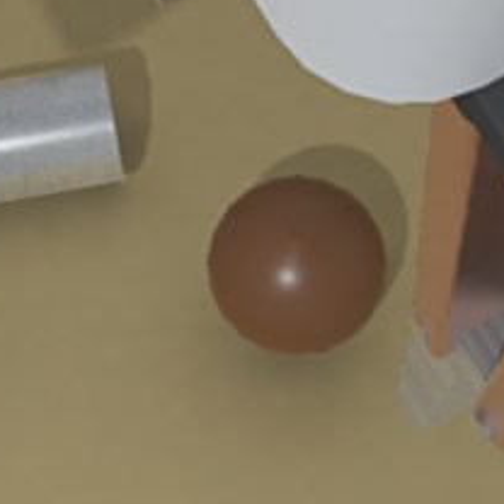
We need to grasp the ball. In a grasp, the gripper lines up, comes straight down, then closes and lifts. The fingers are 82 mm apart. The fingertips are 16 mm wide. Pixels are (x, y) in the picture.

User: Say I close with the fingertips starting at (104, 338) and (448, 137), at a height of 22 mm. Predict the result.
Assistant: It's held firmly, and lifts cleanly.
